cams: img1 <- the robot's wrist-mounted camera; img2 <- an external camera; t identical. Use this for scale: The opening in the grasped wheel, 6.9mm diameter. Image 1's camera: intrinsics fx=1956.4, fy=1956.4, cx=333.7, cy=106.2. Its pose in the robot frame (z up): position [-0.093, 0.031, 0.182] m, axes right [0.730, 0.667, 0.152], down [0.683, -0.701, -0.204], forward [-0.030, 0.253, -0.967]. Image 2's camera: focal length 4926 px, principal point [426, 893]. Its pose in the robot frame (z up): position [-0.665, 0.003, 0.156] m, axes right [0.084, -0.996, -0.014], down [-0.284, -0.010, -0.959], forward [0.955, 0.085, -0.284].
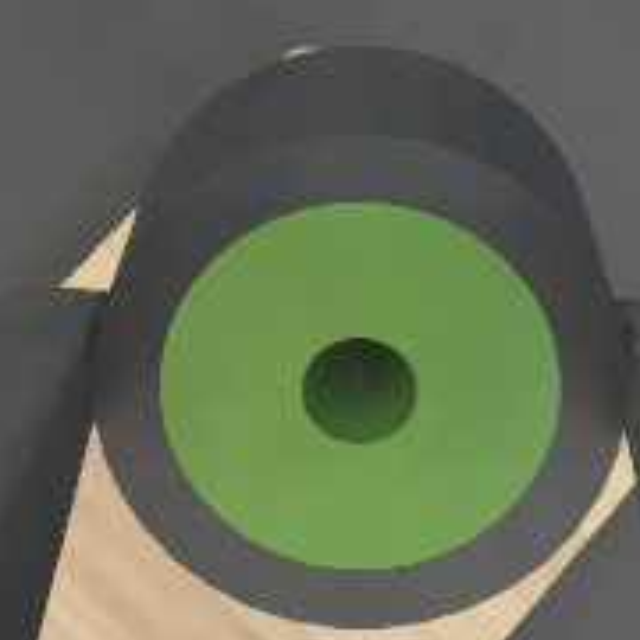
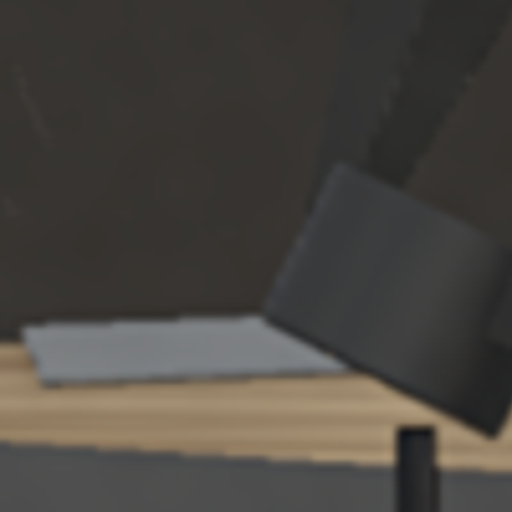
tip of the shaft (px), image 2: [415, 428]
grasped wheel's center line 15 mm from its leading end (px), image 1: [360, 352]
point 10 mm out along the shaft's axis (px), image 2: [414, 347]
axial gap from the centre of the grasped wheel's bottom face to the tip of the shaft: 7.7 mm
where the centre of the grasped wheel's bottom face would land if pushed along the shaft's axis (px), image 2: [378, 446]
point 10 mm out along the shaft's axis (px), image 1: [446, 407]
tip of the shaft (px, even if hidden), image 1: [418, 414]

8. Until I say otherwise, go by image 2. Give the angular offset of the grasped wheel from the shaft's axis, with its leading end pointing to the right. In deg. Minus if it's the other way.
-28

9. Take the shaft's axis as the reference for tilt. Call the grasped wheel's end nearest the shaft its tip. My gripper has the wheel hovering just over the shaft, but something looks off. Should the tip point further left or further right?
Further right.
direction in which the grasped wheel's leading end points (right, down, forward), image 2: [-0.46, 0.88, 0.09]
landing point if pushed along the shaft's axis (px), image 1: [344, 278]
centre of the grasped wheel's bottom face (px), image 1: [361, 265]

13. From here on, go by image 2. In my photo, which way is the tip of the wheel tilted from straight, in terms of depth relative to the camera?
Toward the camera

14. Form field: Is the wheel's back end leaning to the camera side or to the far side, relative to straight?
The back end leans 11° to the far side.
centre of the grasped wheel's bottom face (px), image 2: [376, 382]

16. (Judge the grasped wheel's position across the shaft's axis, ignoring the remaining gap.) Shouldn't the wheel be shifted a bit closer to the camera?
No
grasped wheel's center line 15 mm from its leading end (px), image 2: [434, 269]
